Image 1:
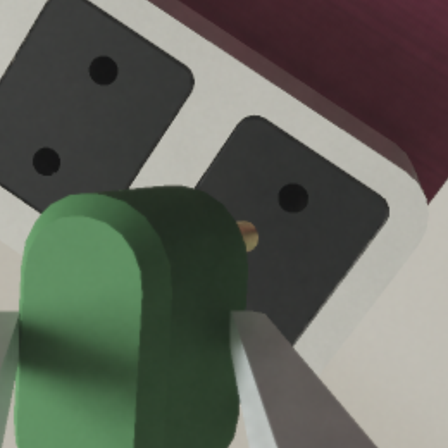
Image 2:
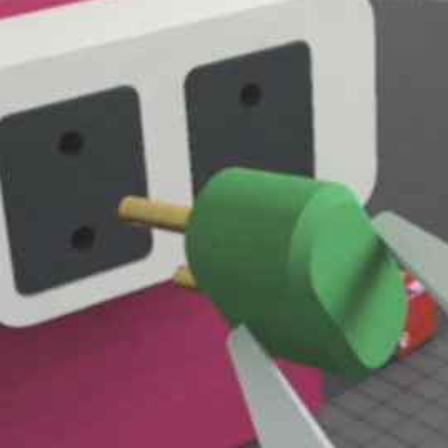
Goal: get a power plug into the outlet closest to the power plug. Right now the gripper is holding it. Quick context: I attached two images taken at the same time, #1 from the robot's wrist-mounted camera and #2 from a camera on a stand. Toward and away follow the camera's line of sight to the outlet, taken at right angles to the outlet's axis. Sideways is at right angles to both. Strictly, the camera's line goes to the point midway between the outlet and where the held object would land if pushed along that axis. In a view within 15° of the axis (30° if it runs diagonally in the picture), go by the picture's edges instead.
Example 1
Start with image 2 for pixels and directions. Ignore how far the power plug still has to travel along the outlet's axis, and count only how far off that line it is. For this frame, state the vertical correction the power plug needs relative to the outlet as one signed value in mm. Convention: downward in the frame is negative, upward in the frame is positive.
-0.6 mm
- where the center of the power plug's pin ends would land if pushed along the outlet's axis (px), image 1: x=257, y=248
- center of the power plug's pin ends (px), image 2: x=153, y=244
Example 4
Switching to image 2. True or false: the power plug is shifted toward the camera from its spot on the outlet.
True
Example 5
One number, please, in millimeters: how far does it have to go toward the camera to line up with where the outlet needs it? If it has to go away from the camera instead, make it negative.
-0.8 mm
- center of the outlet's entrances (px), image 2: x=77, y=192
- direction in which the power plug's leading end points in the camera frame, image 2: [-0.77, -0.13, 0.63]
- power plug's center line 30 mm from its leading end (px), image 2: x=305, y=275
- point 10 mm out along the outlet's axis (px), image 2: x=101, y=210
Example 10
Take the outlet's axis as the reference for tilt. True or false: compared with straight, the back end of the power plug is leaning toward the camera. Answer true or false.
false
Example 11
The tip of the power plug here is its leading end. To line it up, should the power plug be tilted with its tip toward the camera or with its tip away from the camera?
Tilt it 10.8° with its tip away from the camera.
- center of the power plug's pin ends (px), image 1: x=241, y=303
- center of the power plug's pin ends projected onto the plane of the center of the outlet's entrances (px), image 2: x=76, y=187
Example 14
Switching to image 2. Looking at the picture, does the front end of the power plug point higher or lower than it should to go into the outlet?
lower
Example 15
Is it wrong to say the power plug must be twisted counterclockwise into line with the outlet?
Yes
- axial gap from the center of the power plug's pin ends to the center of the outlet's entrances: 29.3 mm
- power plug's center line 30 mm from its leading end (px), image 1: x=126, y=344
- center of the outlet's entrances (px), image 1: x=261, y=243
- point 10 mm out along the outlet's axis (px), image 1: x=256, y=259
